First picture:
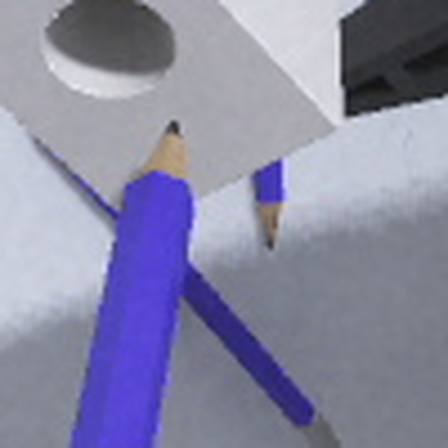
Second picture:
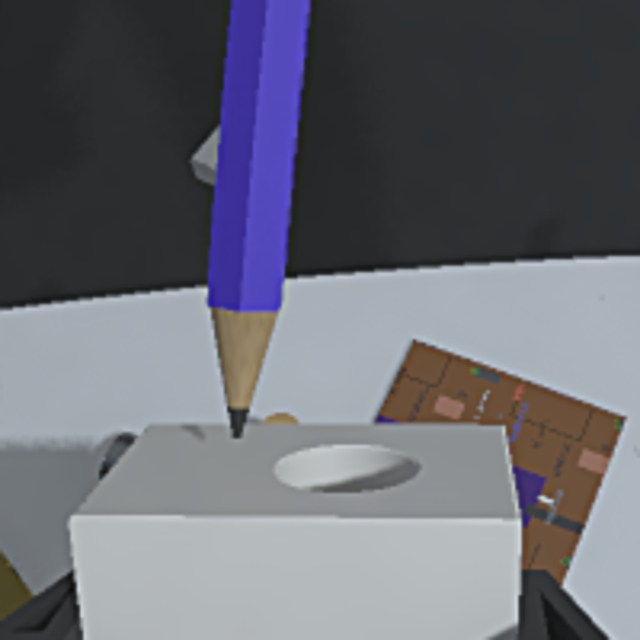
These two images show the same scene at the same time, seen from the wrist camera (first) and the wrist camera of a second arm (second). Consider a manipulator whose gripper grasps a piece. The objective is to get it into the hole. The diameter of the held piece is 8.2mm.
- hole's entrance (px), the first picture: (109, 47)
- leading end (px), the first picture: (174, 123)
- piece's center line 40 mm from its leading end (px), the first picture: (128, 363)
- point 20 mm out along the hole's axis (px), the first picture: (99, 164)
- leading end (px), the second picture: (236, 437)
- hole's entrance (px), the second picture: (346, 467)
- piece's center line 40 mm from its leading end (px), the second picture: (268, 36)
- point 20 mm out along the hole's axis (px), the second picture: (343, 272)
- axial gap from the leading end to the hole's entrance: 3.3 mm
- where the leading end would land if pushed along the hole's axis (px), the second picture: (238, 468)
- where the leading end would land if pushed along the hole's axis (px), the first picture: (175, 104)
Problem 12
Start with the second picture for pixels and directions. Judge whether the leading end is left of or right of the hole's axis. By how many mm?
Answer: left, 11.1 mm
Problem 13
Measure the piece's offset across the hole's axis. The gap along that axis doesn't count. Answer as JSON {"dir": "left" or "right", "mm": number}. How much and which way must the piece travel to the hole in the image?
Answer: {"dir": "right", "mm": 11.1}
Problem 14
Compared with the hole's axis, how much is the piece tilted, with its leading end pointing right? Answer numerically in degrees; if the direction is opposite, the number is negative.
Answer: -6
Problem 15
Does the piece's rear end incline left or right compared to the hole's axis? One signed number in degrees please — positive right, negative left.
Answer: 6
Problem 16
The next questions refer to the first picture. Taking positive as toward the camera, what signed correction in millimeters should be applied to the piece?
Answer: +7.9 mm
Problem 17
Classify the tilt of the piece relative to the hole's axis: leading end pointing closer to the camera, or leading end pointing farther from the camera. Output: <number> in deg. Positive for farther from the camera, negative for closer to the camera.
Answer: 3
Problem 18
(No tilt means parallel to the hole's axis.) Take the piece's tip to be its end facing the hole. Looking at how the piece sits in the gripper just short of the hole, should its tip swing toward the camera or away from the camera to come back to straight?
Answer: Its tip should swing 3° toward the camera.
